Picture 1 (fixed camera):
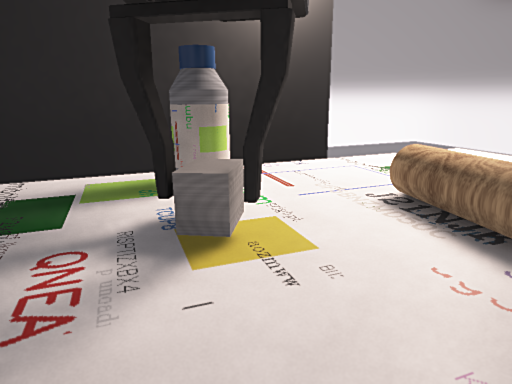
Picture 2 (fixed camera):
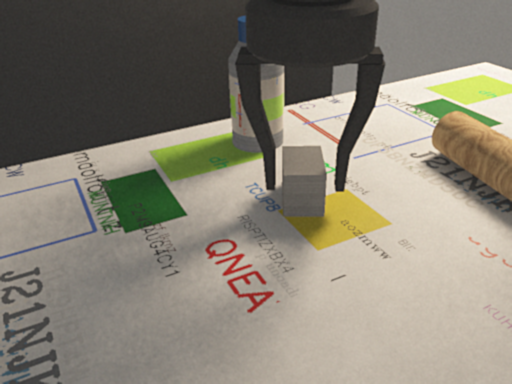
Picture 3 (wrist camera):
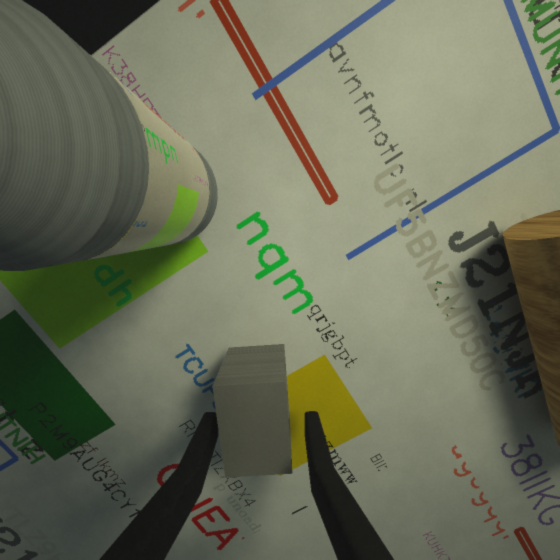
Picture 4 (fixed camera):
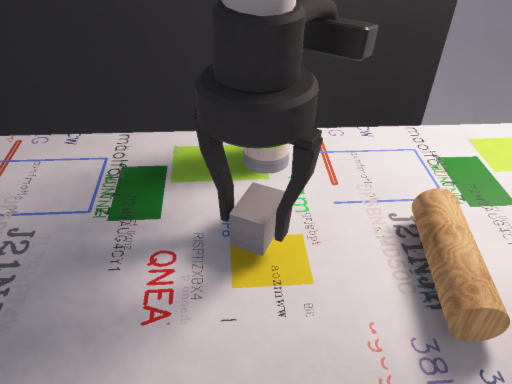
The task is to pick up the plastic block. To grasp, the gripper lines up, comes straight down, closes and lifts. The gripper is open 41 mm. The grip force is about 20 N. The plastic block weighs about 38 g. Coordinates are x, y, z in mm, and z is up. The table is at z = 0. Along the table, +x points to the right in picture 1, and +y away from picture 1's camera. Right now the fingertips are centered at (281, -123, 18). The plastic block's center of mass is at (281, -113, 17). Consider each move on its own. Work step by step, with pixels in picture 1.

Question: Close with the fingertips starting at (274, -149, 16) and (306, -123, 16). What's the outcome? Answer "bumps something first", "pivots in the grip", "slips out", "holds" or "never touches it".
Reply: Open fingertips: (187, 215) and (255, 199)
Their height above the table: 16 mm
Way in: clear.
The fingers overlap it by 17 mm from their tips.
They meet a corner or a slope.
That's too steep for friction to hold.
Answer: slips out

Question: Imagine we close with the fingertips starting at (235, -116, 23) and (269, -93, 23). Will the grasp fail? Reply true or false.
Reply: Open fingertips: (126, 184) and (195, 175)
Their height above the table: 23 mm
Way in: a finger hits the plastic block at (207, 160).
Answer: true
